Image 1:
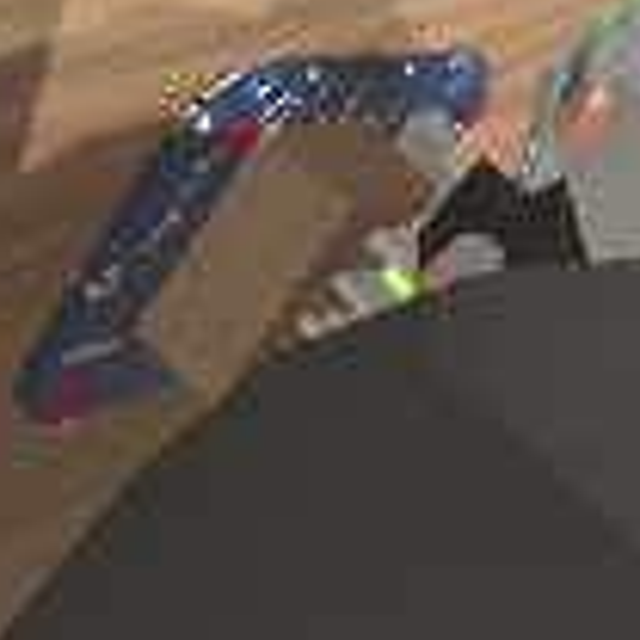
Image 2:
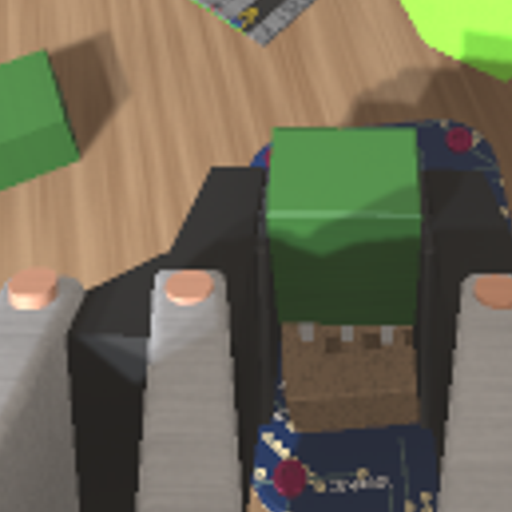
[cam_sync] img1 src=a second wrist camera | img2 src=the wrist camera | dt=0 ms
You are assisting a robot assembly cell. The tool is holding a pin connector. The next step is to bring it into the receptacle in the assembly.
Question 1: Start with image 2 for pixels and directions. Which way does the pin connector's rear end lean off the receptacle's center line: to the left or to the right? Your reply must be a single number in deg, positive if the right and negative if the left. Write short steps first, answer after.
Tip at (347, 316)
30 mm back along its center line: (344, 184)
If it were straight, that would be at (329, 185)
The difference has a component of 15.4 px to the right
At about 9.05 px/mm, that's 15.4 / 9.05 = 1.7 mm
Its rear end leans asin(1.7 / 30) = 3° that way, so its tip points to the left
Final answer: 3
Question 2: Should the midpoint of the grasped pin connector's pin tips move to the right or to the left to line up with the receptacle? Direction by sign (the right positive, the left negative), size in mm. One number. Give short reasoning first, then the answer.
Tip at (347, 316), receptacle at (370, 320)
Gap along the axis ≈ 0.5 mm
Pushed straight in, it lands at (347, 318)
Its miss has a component of 22.4 px to the left
Scale that way ≈ 7.73 px/mm
Offset = 22.4 / 7.73 = 2.9 mm
Final answer: 2.9
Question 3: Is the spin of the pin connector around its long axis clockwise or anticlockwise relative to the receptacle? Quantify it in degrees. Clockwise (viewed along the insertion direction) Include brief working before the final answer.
Across its tip, its midline runs from (302, 315) to (392, 317)
Matched to the receptacle, that would run from (302, 319) to (392, 313)
So it's rolled about 5° clockwise
Final answer: 5 deg clockwise
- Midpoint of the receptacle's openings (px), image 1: (328, 296)
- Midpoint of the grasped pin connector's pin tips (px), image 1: (352, 274)
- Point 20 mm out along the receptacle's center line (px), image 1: (493, 447)
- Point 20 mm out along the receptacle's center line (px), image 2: (361, 237)
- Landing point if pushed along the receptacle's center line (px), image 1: (348, 270)
